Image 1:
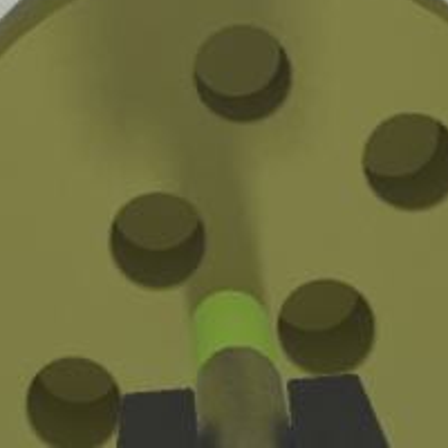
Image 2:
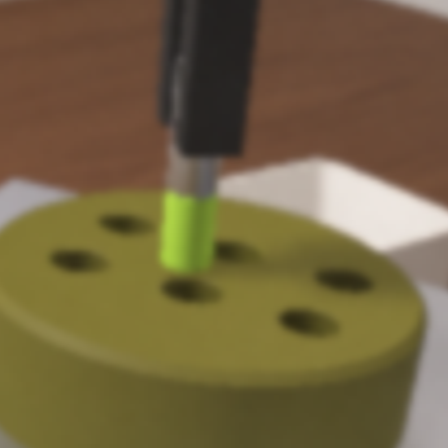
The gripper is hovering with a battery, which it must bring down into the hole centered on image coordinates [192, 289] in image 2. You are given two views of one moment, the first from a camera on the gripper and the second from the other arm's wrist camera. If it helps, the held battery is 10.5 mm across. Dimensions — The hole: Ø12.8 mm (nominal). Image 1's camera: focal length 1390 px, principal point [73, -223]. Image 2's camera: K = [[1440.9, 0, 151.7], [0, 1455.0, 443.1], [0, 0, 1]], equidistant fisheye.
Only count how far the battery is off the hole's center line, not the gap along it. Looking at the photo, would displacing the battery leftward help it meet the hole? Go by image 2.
No
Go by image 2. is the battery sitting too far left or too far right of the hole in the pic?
too far left
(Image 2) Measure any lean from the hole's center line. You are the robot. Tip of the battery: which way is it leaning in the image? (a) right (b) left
a
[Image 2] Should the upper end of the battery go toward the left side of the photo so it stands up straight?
No
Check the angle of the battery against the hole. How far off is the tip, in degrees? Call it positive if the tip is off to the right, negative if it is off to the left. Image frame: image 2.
+2°
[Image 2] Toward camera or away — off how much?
13 mm away from the camera.
